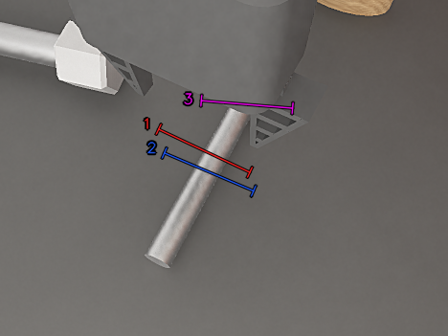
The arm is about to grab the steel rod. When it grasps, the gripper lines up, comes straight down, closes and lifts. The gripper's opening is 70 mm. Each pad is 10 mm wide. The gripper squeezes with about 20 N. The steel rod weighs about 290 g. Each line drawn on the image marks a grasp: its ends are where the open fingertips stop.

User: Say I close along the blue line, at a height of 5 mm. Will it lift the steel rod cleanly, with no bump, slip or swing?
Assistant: Yes.
